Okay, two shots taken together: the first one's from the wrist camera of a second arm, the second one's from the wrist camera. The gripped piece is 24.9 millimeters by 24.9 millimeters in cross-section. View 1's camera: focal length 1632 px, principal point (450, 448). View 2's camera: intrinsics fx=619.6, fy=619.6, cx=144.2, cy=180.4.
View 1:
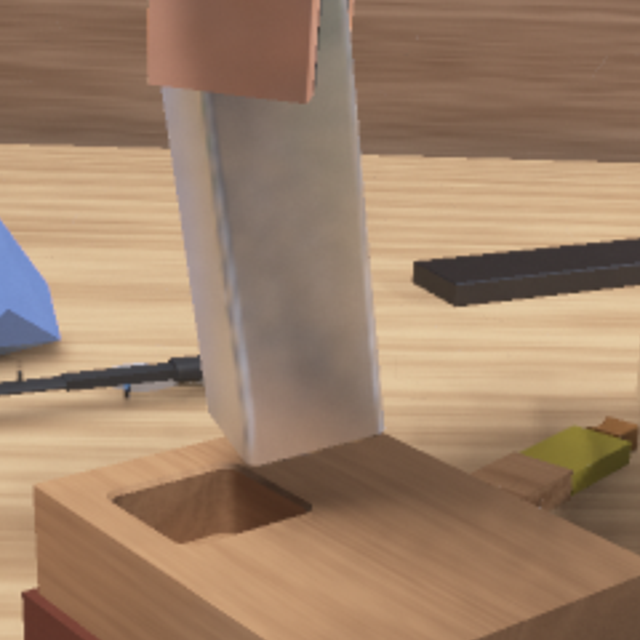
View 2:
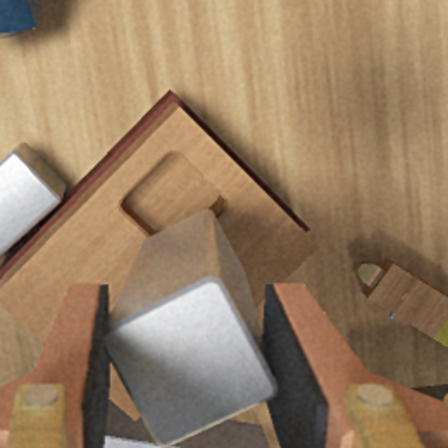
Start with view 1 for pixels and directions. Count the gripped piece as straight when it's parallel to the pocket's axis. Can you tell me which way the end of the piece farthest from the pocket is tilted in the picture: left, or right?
Left
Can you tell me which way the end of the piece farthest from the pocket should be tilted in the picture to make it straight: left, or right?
Right
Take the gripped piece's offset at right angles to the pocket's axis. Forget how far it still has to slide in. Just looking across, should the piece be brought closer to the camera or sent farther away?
closer
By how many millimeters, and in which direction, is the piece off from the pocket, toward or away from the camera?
2.4 mm away from the camera
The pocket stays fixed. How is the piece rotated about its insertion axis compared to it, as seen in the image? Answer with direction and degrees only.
clockwise 17 degrees
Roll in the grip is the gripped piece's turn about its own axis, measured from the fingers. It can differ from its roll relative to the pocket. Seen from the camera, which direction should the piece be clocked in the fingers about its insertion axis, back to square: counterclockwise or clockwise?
clockwise
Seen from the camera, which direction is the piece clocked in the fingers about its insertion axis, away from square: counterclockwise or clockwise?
counterclockwise
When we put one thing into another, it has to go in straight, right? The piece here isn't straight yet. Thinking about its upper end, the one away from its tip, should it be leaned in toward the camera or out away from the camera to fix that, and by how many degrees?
Out away from the camera, 6 degrees.
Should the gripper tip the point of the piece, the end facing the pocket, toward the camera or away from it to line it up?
Toward the camera
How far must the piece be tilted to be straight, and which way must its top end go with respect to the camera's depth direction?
6 degrees, top end away from the camera
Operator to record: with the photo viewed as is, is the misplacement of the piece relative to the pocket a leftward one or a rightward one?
Rightward
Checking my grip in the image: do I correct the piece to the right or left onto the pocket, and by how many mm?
Left, 14.8 mm
